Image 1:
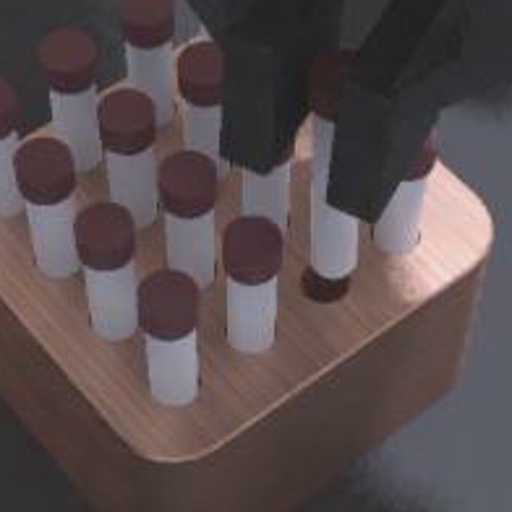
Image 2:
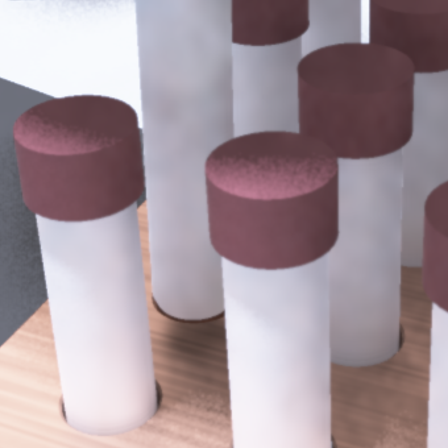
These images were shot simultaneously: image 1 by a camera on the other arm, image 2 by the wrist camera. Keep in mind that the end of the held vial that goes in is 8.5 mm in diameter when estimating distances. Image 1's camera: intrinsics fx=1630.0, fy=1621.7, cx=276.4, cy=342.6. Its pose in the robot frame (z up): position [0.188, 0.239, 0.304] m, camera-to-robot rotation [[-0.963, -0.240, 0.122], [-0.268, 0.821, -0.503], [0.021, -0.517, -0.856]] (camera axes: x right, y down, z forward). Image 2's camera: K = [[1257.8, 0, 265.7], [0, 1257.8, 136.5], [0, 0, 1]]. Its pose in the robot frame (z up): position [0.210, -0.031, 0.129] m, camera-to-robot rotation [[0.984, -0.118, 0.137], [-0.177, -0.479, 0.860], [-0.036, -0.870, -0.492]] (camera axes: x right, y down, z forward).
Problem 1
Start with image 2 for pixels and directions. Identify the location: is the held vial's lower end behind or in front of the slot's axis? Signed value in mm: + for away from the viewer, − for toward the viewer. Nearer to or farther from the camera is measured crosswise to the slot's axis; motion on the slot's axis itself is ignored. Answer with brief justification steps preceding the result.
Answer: Image 2: bottom at (194, 296), slot at (198, 294)
Image 1: bottom at (333, 261), slot at (324, 281)
Let g be the gap along the axis, d the offset away from image 2's camera, and s the offset to the right in image 2
s ≈ -0.3 mm
In image 2 it looks -0.2 mm out along the axis: 0.8 g + 0.59 d = -0.2
In image 1 it looks 3.8 mm out along the axis: 0.55 g - 0.8 d + 0.22 s = 3.8
Solving: g = 2.2 mm, d = -3.3 mm
So: -3.3

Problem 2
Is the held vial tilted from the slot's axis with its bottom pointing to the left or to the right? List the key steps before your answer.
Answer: Bottom at (194, 296)
30 mm back along its center line: (184, 25)
If it were straight, that would be at (173, 25)
The difference has a component of 10.5 px to the right
At about 11.19 px/mm, that's 10.5 / 11.19 = 0.9 mm
Its top leans asin(0.9 / 30) = 2° that way, so its bottom points to the left
So: left

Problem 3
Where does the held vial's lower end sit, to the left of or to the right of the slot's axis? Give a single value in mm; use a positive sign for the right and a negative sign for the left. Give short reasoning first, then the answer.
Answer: Bottom at (194, 296), slot at (198, 294)
Gap along the axis ≈ 2.2 mm
Pushed straight in, it lands at (196, 314)
Its miss has a component of 3.4 px to the left
Scale that way ≈ 9.7 px/mm
Offset = 3.4 / 9.7 = 0.4 mm
So: -0.4
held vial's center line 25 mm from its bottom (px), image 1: (336, 179)
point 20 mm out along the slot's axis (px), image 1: (330, 219)
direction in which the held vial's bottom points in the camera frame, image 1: [0.01, 0.53, 0.85]
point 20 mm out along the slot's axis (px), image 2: (185, 127)
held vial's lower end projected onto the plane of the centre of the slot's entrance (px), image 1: (332, 268)

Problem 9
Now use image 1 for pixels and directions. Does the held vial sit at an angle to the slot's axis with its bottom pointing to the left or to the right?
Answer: right

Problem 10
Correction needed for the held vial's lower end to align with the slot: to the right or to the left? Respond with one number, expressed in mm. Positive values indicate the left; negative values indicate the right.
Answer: 1.2

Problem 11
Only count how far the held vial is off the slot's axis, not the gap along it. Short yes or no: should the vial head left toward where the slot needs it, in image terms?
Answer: Yes
